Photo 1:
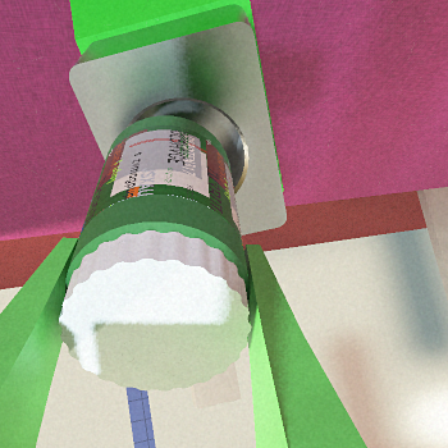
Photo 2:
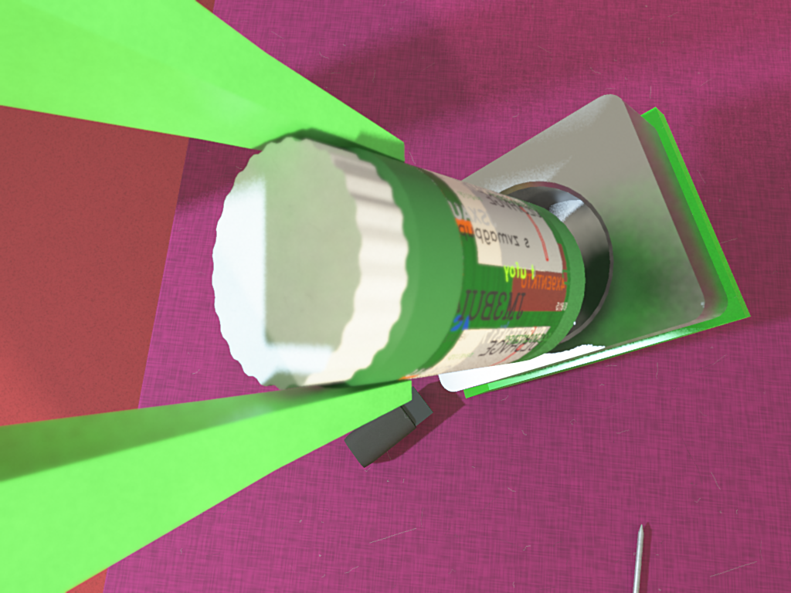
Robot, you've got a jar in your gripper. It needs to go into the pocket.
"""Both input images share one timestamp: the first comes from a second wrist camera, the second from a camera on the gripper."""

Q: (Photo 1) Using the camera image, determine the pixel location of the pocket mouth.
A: (184, 161)

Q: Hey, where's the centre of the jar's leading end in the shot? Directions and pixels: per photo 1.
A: (169, 174)

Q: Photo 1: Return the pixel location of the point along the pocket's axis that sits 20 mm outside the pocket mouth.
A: (183, 183)

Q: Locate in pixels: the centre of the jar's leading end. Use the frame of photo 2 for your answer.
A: (508, 282)

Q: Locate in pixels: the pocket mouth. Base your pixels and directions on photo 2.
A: (527, 265)

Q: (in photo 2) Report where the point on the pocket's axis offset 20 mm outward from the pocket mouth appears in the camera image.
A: (499, 262)

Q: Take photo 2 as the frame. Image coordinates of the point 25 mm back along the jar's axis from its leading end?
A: (466, 279)

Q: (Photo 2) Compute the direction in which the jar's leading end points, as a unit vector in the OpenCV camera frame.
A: [0.67, 0.02, 0.74]

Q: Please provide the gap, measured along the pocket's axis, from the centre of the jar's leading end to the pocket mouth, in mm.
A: 13.6

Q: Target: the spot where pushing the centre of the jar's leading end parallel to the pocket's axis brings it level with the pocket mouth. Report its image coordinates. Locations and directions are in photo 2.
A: (527, 283)

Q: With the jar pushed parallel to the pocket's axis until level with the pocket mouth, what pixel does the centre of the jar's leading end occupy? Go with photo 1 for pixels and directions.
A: (170, 160)

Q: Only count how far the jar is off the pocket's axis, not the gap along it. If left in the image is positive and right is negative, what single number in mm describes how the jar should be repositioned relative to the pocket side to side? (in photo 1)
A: -6.5 mm

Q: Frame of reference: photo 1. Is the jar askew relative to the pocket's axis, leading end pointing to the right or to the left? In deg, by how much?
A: 1 degree left

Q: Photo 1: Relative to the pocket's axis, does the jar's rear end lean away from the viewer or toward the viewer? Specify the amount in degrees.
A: 1 degree toward
